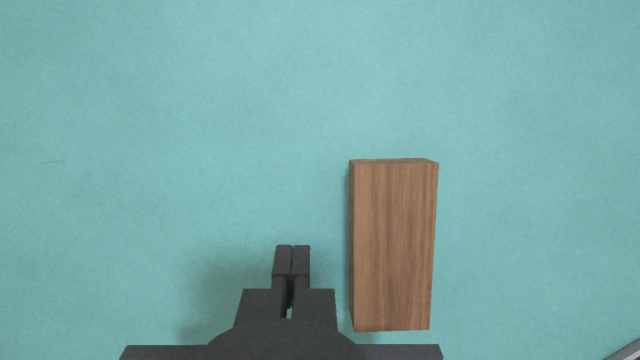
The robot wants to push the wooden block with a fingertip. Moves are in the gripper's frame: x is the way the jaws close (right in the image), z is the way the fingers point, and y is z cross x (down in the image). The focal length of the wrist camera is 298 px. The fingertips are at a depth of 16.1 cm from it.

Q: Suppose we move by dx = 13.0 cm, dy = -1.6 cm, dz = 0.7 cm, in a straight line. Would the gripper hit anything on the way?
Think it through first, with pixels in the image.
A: Path of the gripper's tip: [293, 261] to [531, 230]
Height above the table: 1.0 cm to 0.8 cm
After 2.2 cm, a finger hits the wooden block at [352, 241].
Answer: Yes
